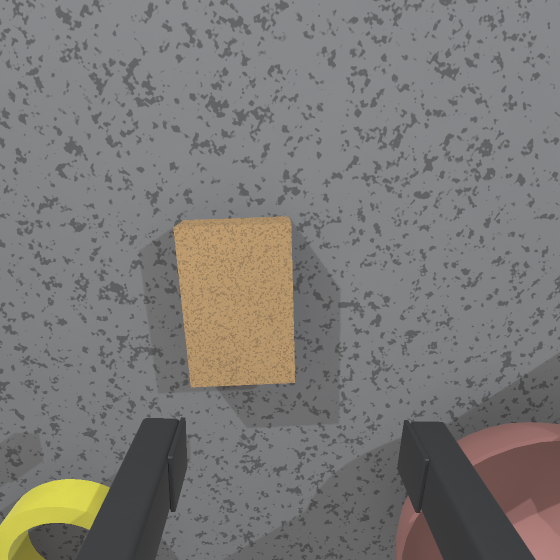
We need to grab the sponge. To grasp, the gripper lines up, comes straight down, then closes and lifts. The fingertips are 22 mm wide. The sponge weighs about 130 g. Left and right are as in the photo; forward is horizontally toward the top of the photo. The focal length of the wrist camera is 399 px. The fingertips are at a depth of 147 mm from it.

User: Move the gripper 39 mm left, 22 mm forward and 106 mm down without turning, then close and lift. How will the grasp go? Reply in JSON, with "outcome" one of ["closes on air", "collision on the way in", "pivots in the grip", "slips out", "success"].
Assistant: {"outcome": "collision on the way in"}

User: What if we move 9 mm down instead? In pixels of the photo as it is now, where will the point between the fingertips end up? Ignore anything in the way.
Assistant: (292, 427)

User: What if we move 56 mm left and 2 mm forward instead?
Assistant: (139, 442)

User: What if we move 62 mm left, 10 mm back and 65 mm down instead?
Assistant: (170, 378)

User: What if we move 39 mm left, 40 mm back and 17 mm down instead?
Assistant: (202, 496)

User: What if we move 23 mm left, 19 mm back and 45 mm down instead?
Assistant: (242, 413)

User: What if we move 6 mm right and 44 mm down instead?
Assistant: (300, 380)

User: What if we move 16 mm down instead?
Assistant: (293, 417)

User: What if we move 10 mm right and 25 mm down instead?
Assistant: (314, 404)
